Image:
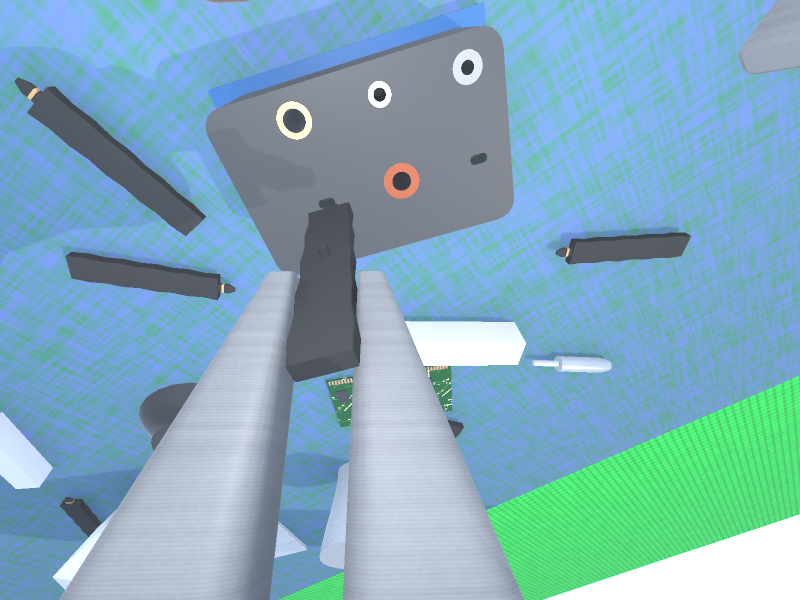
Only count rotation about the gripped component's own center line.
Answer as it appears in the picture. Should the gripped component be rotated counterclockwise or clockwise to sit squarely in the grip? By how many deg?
14° clockwise

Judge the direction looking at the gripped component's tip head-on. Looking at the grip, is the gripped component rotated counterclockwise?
no

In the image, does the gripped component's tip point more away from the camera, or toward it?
away

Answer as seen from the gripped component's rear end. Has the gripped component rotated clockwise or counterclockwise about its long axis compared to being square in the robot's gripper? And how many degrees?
14° counterclockwise
